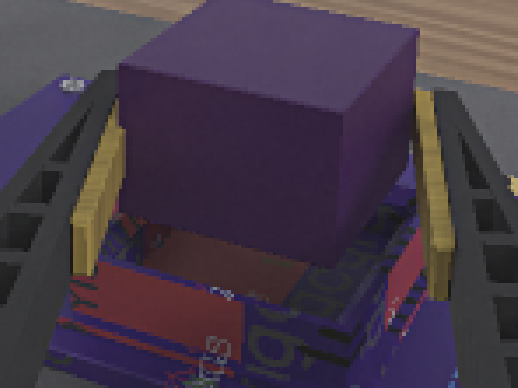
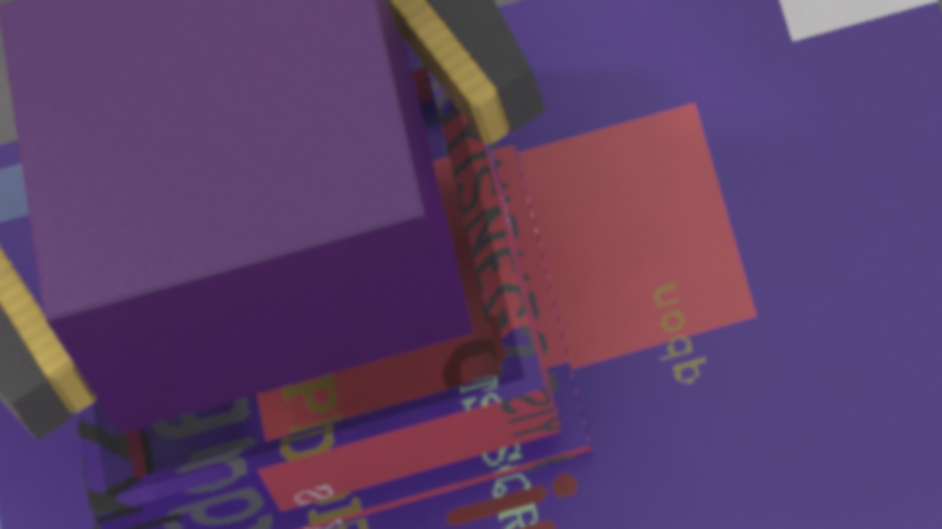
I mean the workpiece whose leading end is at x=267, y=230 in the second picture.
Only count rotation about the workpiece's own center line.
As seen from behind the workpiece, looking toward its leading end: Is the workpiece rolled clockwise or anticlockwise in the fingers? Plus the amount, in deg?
Clockwise, 20.3 deg

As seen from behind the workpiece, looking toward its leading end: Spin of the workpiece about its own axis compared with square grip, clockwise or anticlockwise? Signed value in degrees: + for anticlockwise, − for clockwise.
-20.3

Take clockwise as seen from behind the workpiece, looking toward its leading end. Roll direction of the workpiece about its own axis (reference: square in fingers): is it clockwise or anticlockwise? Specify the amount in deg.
Clockwise, 20.3 deg

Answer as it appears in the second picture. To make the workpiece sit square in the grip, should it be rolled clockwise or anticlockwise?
Anticlockwise
